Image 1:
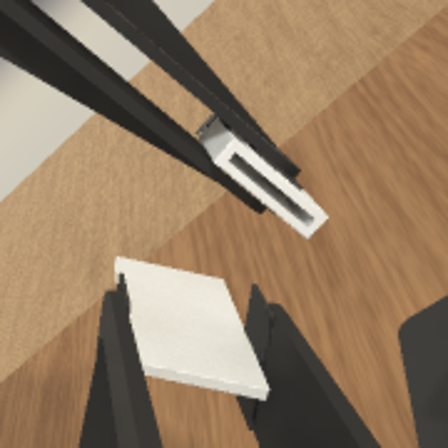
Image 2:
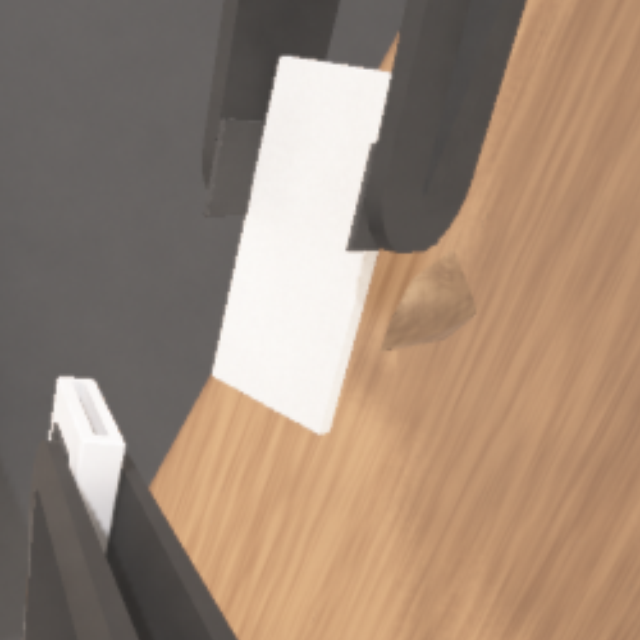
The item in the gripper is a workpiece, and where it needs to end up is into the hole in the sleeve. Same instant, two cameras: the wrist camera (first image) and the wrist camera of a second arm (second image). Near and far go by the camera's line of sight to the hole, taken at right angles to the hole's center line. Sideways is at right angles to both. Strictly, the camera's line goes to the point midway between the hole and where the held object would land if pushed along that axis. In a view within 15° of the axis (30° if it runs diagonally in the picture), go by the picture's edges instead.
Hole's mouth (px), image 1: (272, 190)
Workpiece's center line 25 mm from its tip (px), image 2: (302, 255)
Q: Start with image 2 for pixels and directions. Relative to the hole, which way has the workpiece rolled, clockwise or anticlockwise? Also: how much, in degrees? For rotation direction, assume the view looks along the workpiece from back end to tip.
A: 27 degrees anticlockwise
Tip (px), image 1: (168, 272)
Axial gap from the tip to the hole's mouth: 5.8 mm
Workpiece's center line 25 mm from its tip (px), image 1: (180, 316)
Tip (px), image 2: (267, 403)
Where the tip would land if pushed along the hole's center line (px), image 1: (165, 262)
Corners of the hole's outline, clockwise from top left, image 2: (71, 381), (84, 382), (109, 436), (93, 435)
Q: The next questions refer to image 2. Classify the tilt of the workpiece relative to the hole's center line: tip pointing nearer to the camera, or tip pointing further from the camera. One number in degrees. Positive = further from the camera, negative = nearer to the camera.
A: +2
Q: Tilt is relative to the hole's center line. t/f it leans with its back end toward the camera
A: true
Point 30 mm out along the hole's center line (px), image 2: (116, 233)
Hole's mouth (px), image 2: (89, 407)
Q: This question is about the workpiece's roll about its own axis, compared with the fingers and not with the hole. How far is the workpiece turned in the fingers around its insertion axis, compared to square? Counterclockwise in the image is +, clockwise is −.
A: -7°
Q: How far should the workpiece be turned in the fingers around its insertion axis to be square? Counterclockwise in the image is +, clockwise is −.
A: 7°
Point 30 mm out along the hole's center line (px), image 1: (308, 235)
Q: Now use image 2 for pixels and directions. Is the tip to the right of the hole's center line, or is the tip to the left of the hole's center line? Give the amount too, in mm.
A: 28.3 mm right
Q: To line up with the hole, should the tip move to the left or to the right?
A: Left
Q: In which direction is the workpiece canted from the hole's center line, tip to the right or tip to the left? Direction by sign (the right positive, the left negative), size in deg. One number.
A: -1
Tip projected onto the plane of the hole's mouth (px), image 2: (259, 435)
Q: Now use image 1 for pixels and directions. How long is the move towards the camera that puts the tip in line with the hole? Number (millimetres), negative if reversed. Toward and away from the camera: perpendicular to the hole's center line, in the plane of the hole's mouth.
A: +3.5
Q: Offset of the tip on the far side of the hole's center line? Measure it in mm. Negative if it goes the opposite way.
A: +3.5
